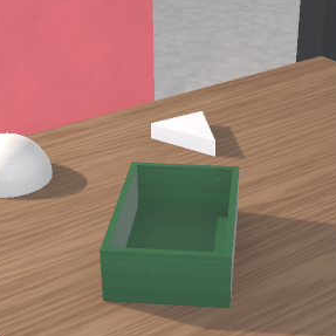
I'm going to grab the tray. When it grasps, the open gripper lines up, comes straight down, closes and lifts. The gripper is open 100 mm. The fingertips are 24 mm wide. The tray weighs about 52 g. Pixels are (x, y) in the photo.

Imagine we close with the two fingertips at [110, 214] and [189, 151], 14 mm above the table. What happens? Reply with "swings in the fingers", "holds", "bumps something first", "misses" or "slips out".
bumps something first
